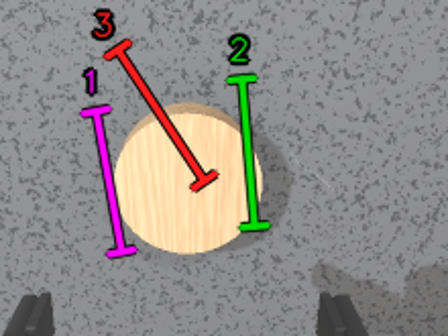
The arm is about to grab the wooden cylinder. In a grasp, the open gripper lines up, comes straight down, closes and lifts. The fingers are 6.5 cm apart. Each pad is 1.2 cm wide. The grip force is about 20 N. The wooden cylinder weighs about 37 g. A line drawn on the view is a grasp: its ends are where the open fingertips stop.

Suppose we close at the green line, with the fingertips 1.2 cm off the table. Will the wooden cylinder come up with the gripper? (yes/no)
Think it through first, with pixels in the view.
Open fingertips: [242, 79] and [254, 226]
Way in: clear.
The fingers overlap it by 0.9 cm from their tips.
They meet a corner or a slope.
That's too steep for friction to hold.
Answer: no
